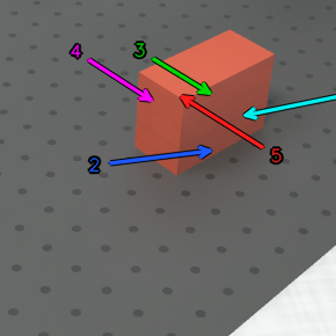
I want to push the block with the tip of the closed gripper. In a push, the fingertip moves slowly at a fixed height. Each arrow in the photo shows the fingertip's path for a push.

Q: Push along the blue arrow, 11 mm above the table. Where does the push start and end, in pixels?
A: From [111, 163] to [209, 150]

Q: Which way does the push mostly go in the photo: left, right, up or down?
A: right

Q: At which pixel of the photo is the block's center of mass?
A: [203, 100]

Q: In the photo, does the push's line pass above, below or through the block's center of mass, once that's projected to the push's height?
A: Below it

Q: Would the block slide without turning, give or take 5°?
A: No
